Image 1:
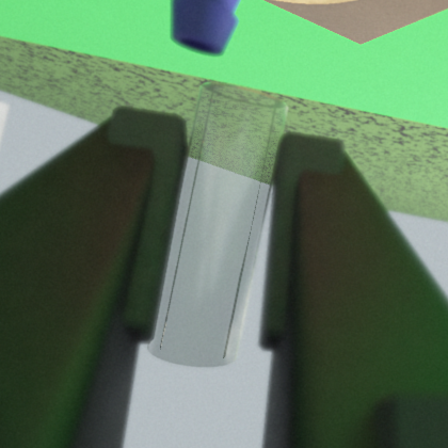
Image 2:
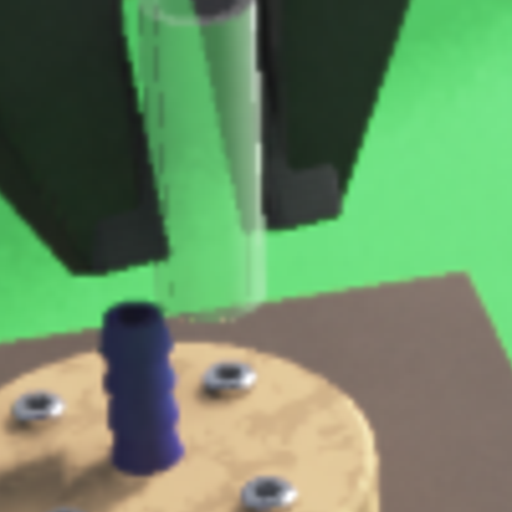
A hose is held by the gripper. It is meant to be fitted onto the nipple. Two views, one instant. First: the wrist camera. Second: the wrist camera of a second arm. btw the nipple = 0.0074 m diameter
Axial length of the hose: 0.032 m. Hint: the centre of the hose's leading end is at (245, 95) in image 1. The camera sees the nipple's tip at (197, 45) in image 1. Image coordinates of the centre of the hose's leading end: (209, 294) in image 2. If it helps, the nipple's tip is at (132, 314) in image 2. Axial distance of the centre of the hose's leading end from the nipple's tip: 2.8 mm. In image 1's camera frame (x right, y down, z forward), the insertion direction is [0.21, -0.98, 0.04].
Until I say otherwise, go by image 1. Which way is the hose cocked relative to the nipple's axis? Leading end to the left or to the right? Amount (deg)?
1° left
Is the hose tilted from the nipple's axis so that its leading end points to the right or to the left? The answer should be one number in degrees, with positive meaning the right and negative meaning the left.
-1
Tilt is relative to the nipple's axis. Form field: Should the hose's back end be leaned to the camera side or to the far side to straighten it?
The back end should be leaned 2° to the camera side.
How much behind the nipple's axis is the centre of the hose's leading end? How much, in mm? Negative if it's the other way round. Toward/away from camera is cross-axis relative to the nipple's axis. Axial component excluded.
4.7
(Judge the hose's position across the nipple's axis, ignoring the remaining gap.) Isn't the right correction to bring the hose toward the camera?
Yes
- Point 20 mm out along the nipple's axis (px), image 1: (155, 223)
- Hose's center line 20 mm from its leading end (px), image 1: (212, 255)
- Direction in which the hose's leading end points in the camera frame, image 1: [0.20, -0.98, 0.00]
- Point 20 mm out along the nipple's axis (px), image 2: (113, 134)
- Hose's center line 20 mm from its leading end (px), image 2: (201, 113)
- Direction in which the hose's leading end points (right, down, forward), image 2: [0.04, 0.86, 0.51]
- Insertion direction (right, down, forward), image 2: [0.08, 0.87, 0.48]
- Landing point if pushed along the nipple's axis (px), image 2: (211, 319)
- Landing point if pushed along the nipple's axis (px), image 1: (250, 73)
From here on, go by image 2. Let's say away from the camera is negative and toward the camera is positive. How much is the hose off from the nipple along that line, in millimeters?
+2.3 mm
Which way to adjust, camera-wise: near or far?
Far.
